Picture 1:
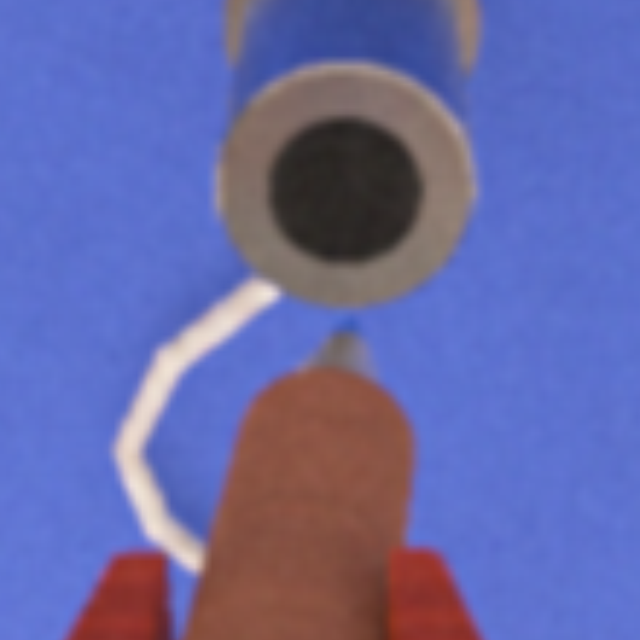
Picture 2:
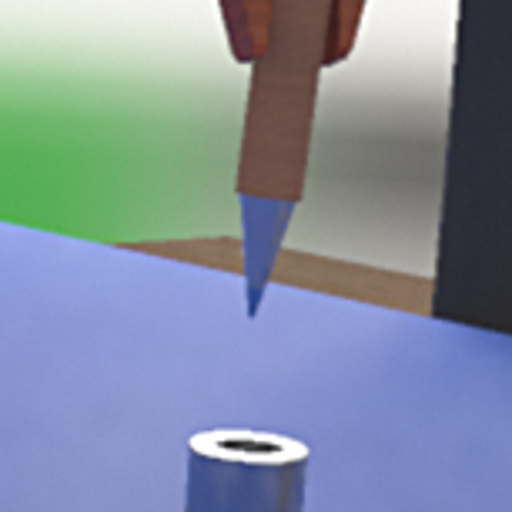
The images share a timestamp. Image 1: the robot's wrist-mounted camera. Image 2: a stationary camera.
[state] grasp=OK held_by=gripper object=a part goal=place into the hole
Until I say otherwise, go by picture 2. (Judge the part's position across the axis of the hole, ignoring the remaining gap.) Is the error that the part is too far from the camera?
Yes
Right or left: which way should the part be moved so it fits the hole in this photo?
right
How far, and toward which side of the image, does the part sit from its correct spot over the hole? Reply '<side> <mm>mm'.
left 1.2mm
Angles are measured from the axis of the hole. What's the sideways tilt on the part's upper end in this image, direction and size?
Right, 4°
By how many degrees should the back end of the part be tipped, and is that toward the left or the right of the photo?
4°, toward the left.
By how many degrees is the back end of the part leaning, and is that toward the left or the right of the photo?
4°, toward the right.
